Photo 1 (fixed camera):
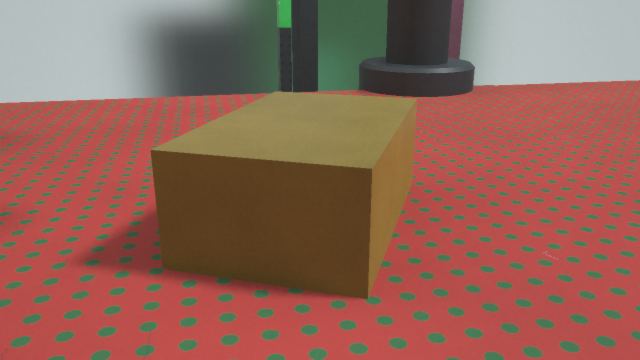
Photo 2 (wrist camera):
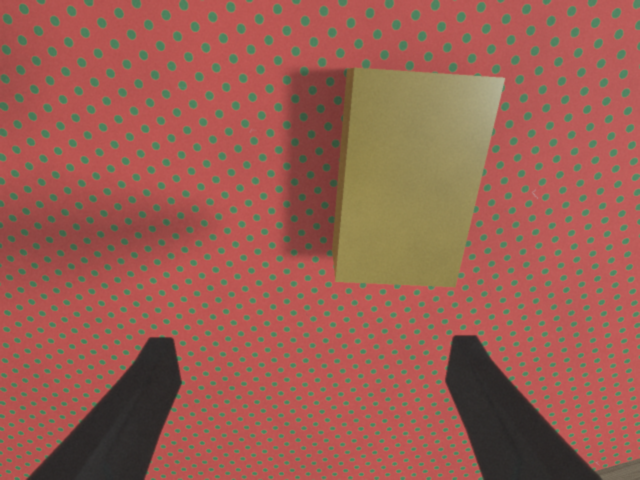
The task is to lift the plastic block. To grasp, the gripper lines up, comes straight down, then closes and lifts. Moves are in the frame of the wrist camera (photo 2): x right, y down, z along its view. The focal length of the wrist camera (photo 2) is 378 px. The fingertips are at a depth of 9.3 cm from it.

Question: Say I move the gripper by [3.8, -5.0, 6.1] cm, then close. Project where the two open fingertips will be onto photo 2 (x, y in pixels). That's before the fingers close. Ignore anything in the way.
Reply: [328, 189] and [489, 189]

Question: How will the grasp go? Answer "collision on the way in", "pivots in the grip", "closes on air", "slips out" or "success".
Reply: closes on air

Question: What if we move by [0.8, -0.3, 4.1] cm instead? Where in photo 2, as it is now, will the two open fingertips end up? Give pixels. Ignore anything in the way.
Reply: [244, 314] and [430, 313]

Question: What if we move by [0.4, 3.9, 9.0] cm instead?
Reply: [256, 382] and [393, 381]
